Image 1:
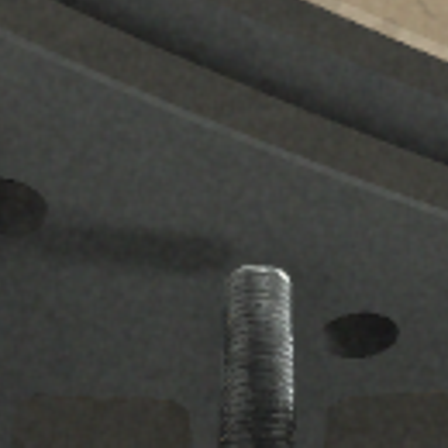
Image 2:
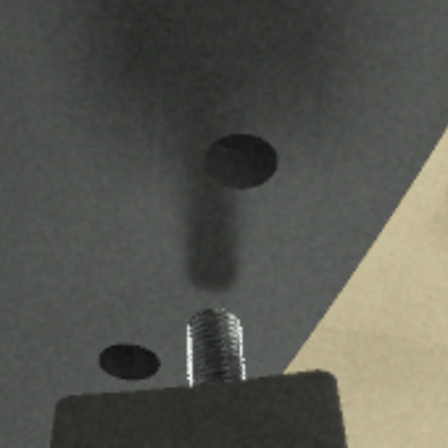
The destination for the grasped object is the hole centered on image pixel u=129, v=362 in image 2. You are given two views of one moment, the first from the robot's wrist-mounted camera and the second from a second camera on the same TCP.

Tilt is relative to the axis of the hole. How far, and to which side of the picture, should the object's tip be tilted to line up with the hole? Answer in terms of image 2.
4° to the right
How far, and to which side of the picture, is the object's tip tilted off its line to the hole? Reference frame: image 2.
4° to the left
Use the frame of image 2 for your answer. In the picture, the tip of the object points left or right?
left
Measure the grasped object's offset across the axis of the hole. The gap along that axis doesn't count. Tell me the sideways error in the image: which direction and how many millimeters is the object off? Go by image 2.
Right, 8.0 mm
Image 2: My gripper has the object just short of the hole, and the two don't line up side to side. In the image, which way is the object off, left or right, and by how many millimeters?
Right, 8.0 mm
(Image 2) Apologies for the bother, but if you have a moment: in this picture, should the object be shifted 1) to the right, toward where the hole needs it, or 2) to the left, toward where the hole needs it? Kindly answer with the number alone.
2
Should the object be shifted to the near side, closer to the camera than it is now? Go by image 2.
No
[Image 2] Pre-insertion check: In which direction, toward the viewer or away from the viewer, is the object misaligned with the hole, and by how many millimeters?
Toward the viewer, 10.4 mm
